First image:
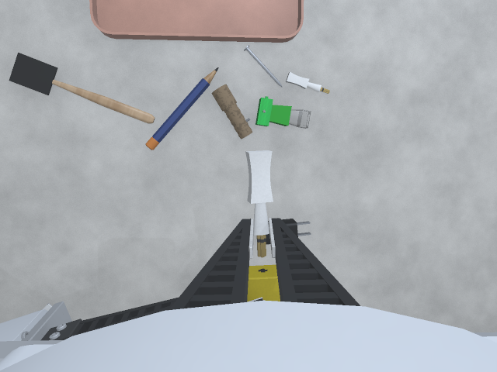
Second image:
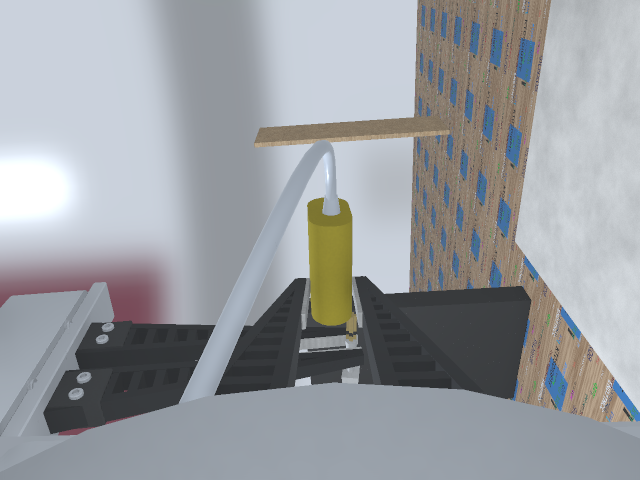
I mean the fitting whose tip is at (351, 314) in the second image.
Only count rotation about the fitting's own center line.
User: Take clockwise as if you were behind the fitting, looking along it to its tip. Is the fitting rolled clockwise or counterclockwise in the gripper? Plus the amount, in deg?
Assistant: 14.5° counterclockwise
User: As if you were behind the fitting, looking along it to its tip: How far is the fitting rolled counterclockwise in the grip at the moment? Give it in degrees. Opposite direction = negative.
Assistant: 14.5
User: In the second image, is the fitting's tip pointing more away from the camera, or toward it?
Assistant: Toward
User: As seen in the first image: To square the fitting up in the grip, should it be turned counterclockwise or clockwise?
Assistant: Clockwise
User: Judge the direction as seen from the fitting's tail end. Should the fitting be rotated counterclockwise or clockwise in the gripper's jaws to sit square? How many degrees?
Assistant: 14.5° clockwise
